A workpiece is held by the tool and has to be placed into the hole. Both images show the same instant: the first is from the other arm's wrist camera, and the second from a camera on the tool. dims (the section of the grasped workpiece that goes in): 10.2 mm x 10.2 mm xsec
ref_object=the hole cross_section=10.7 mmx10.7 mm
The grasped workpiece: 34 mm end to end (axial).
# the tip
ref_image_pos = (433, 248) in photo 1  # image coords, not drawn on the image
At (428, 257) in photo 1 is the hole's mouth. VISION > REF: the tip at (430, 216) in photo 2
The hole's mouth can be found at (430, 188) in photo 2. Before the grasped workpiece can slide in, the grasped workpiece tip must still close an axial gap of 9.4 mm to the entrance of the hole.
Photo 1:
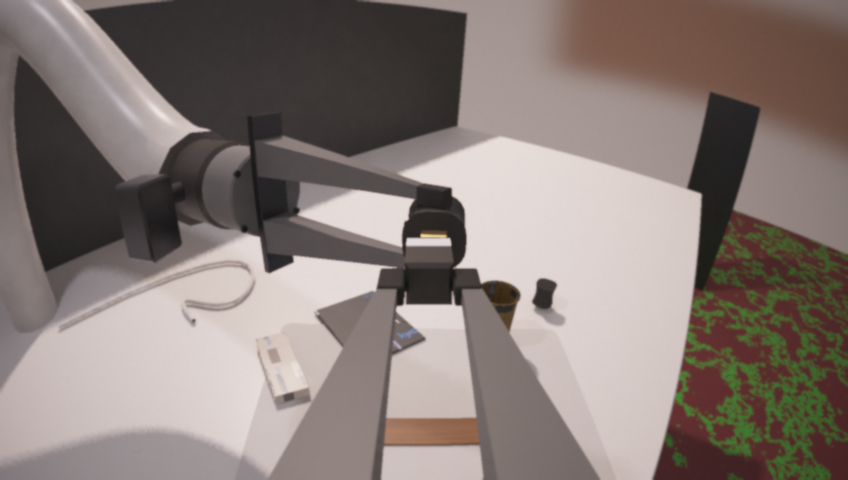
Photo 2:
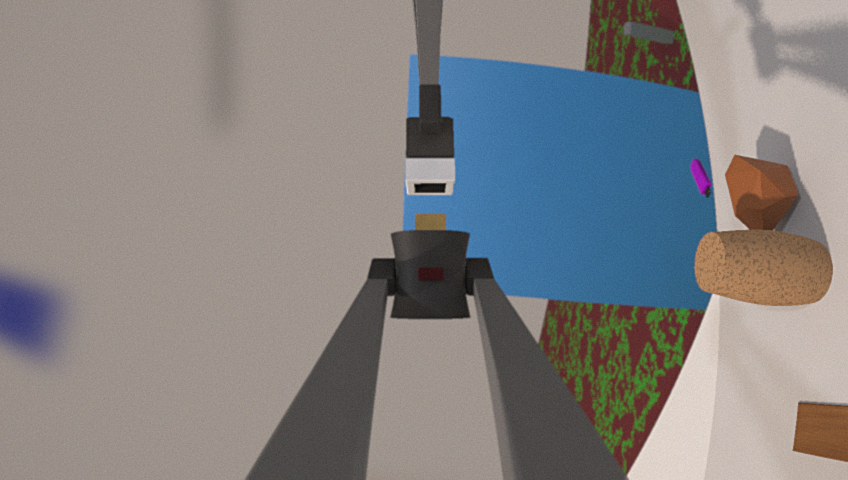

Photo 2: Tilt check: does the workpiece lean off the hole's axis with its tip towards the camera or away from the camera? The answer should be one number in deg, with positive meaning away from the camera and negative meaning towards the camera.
-4
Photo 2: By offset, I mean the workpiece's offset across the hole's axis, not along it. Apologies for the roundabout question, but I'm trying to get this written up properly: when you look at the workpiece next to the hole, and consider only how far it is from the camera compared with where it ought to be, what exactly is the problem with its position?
It's too far from the camera
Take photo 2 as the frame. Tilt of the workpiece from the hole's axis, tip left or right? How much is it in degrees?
0°
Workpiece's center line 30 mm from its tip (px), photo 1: (436, 223)
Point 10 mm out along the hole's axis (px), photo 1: (428, 247)
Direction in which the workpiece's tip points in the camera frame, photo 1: [-0.07, 0.37, -0.93]
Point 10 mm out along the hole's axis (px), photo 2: (430, 216)
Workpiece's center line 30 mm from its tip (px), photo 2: (430, 304)
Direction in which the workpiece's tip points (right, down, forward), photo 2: [0.00, -0.99, 0.13]
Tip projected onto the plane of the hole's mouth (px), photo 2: (430, 190)
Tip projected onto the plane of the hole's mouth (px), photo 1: (433, 257)
